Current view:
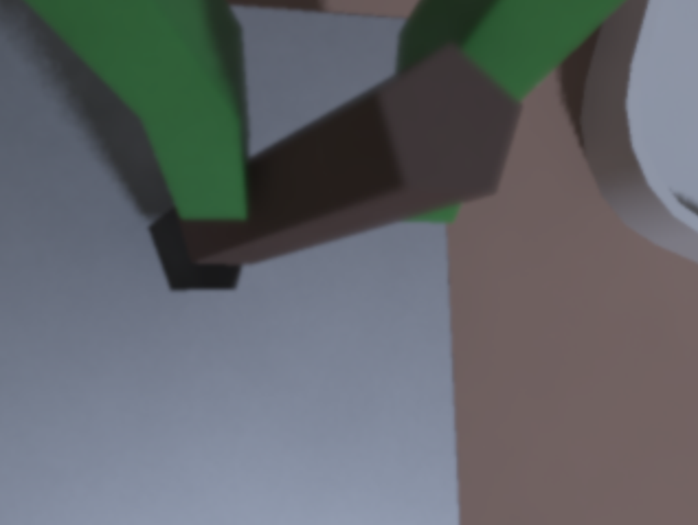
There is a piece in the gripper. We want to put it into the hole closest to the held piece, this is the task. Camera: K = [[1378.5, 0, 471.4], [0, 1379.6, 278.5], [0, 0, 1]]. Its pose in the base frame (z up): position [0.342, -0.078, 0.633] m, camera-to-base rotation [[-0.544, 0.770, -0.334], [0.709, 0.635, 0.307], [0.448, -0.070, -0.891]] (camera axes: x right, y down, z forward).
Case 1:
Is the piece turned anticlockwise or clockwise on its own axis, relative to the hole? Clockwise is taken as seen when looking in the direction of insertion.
clockwise

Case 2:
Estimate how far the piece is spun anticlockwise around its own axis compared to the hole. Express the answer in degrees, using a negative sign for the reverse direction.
-3

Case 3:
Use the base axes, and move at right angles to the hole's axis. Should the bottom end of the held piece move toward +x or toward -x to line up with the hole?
+x

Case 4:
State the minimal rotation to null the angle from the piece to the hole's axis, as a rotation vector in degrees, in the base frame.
[-2, -2, 0]

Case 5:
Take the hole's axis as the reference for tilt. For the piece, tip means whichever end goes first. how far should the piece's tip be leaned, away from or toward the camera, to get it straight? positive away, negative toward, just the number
-3°

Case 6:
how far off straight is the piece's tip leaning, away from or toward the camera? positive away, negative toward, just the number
+3°

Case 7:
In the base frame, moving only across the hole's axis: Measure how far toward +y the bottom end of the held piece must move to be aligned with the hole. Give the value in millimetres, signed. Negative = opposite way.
1.2

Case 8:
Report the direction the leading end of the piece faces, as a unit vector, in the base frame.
[-0.03, 0.03, -1.00]

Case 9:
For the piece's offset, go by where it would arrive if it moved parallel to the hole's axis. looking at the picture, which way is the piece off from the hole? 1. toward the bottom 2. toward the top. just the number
2
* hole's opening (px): [202, 244]
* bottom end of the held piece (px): [222, 223]
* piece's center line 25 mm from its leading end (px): [275, 199]
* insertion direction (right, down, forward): [-0.45, 0.07, 0.89]
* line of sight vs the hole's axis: 17°
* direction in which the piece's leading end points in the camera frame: [-0.41, 0.07, 0.91]
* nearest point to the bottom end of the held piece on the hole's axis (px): [222, 237]
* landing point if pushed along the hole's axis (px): [201, 230]
